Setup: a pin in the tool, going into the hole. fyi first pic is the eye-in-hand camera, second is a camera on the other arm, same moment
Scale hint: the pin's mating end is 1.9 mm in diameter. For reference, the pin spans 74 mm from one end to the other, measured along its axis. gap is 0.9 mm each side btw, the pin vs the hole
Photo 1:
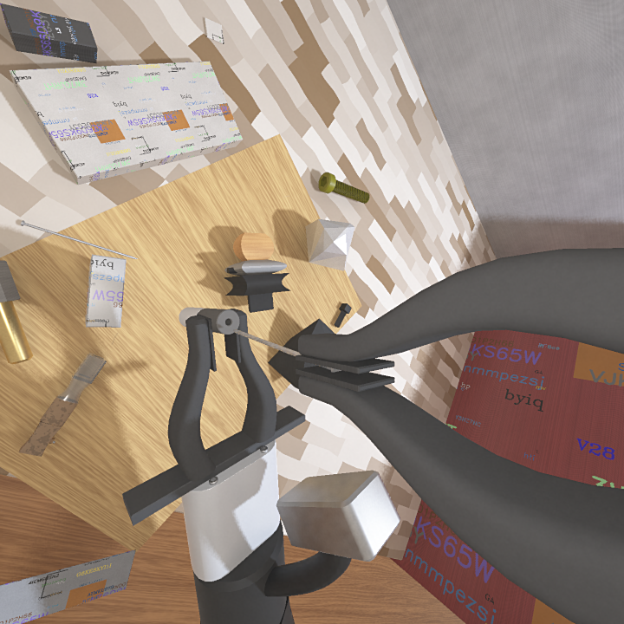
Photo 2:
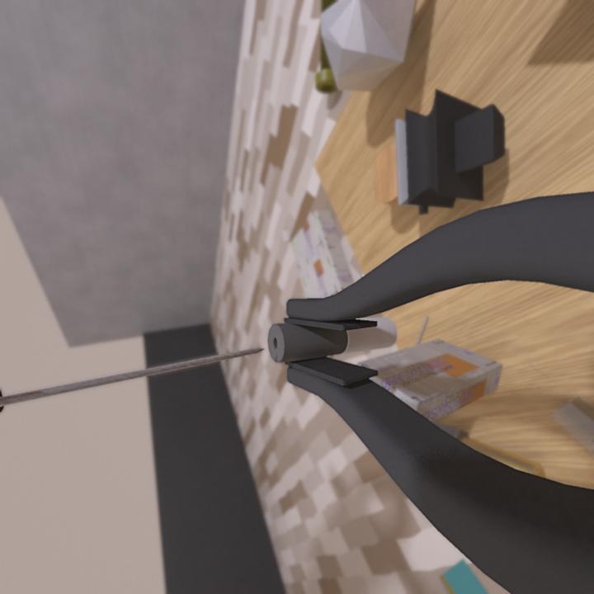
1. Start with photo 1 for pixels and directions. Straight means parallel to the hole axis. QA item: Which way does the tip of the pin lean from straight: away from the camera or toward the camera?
The tip leans 2° away from the camera.
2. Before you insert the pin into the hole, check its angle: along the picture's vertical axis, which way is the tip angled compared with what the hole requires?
Up
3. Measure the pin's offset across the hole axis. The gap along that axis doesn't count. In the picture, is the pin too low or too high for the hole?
It's too low in the picture.
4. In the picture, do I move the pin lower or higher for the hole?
Move it higher in the picture.
